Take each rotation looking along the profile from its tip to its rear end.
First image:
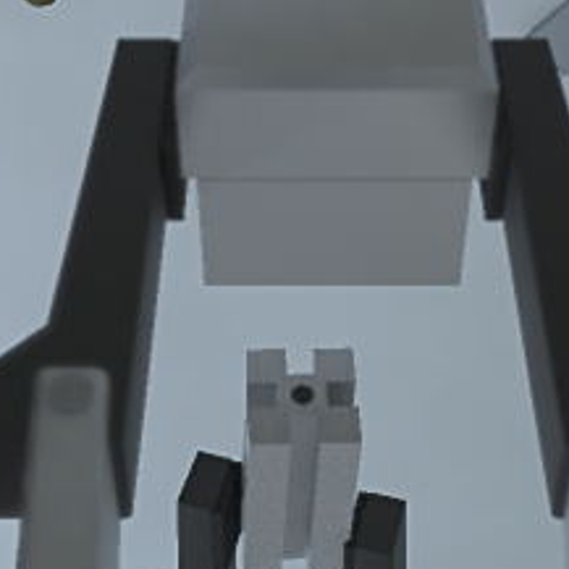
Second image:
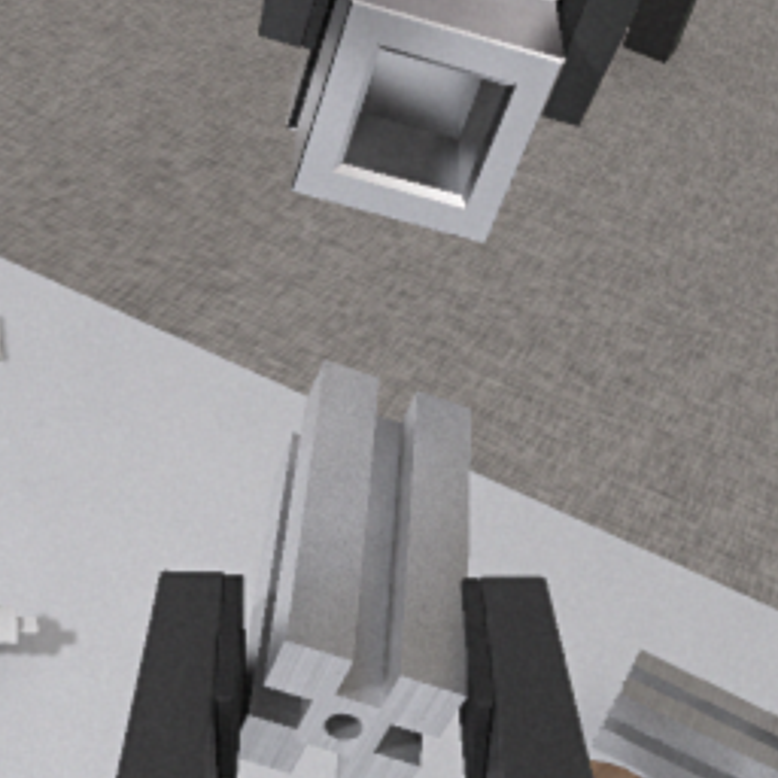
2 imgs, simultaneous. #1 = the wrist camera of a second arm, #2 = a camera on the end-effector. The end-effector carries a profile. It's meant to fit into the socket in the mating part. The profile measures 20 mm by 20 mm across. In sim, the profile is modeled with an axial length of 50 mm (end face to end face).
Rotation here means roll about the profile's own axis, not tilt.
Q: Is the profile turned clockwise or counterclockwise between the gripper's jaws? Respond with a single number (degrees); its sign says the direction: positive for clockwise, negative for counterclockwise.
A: -19
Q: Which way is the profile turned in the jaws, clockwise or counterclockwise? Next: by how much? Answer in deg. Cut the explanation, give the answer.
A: counterclockwise, 19 deg
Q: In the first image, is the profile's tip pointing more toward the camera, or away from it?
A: toward
